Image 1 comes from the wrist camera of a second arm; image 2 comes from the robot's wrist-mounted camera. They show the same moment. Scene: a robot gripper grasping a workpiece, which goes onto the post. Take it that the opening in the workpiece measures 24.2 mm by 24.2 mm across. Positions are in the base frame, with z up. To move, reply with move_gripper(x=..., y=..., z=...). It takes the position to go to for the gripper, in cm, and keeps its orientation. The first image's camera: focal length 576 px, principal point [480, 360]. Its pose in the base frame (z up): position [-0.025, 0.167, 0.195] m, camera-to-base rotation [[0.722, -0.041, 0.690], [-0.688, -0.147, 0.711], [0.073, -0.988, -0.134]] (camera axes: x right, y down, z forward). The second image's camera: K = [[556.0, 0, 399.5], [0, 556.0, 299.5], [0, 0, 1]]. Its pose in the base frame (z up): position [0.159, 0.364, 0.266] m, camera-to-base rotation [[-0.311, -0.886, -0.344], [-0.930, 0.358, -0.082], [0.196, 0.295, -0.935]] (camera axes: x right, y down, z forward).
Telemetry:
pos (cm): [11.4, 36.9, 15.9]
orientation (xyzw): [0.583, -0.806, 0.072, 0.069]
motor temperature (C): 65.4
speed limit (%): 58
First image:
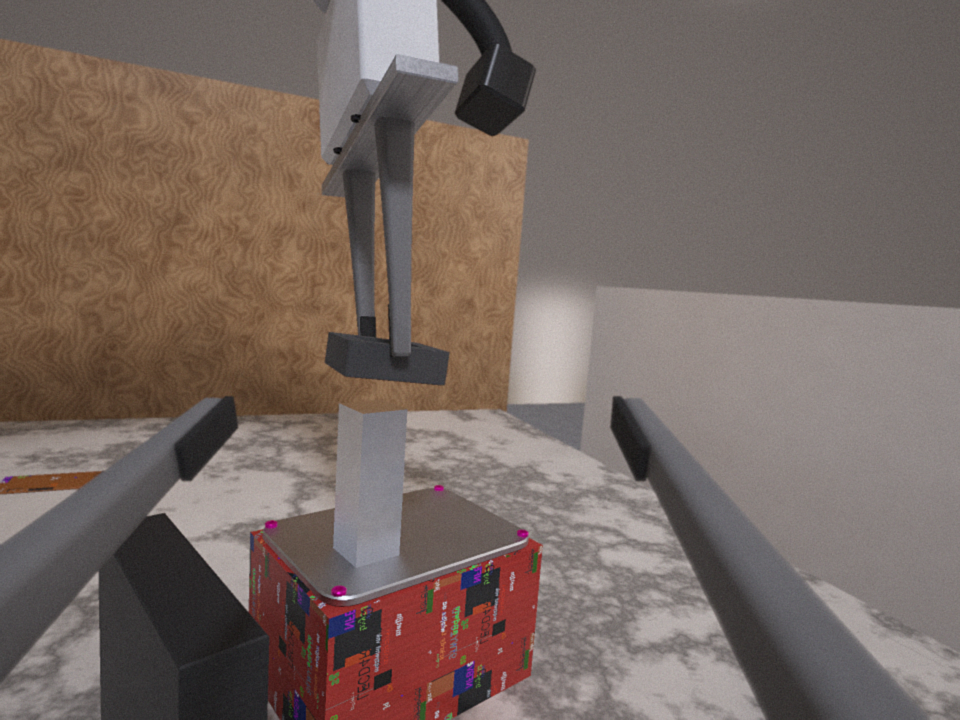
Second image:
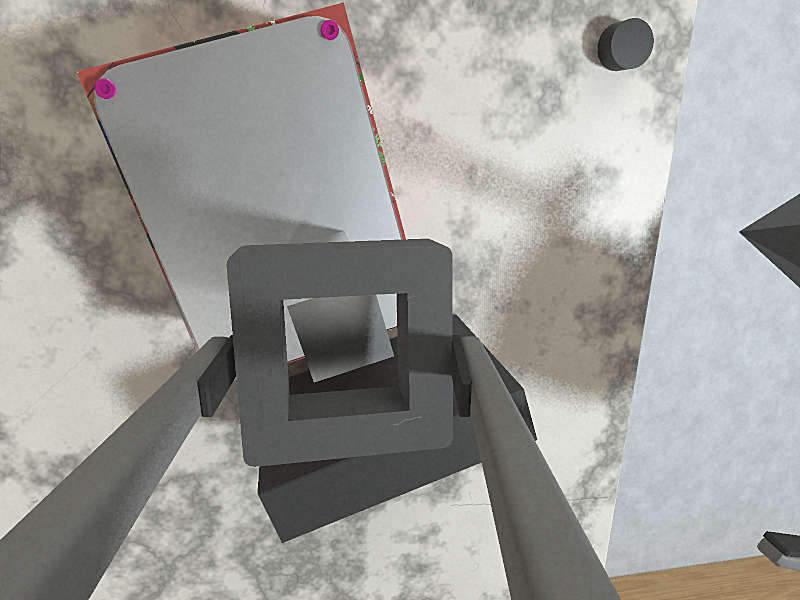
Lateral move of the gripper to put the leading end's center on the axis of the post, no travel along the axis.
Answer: move_gripper(x=11.0, y=36.9, z=15.9)
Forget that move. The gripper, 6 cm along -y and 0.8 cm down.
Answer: move_gripper(x=11.4, y=30.9, z=15.1)
